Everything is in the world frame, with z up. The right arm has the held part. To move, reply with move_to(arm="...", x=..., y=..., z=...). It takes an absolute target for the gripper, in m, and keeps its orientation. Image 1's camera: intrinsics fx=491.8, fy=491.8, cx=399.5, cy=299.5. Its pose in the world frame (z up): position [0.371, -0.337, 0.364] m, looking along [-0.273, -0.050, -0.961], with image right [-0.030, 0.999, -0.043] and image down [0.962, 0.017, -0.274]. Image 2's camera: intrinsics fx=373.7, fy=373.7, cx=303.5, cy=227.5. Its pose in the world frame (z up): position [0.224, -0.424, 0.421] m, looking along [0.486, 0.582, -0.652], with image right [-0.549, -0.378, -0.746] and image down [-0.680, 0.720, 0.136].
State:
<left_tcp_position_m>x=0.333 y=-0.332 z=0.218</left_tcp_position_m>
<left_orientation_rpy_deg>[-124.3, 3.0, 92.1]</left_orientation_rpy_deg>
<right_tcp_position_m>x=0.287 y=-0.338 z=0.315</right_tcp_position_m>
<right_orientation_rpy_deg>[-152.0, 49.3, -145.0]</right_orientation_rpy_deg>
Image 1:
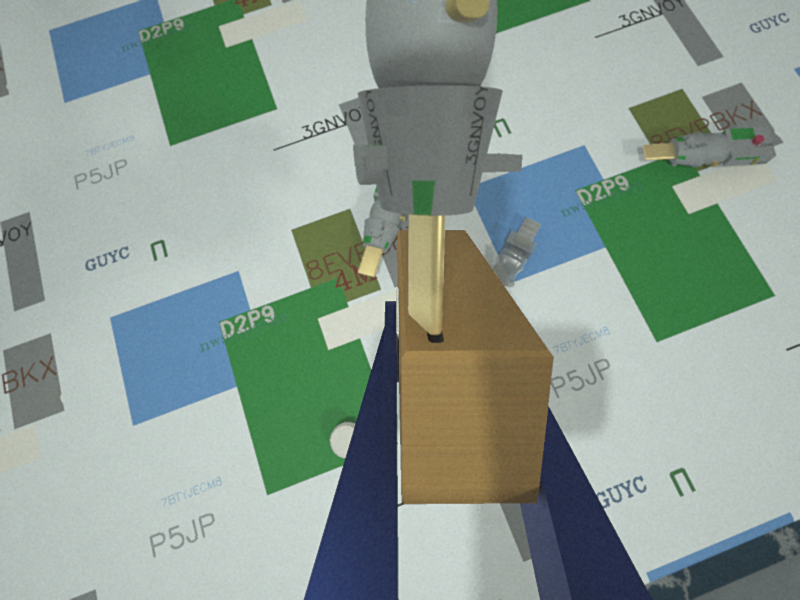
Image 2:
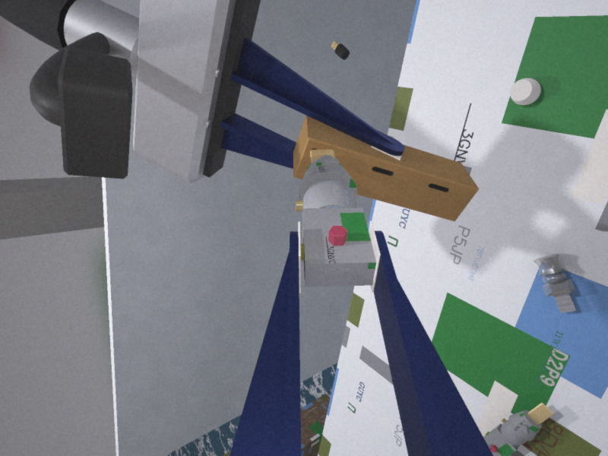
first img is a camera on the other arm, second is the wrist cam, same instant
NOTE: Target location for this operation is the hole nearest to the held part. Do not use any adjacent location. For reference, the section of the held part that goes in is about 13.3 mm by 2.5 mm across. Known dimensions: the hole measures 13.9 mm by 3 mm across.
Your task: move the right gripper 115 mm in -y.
move_to(arm="right", x=0.287, y=-0.453, z=0.315)

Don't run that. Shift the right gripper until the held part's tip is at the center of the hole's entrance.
move_to(arm="right", x=0.288, y=-0.336, z=0.313)

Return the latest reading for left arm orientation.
[-124.3, 3.0, 92.1]
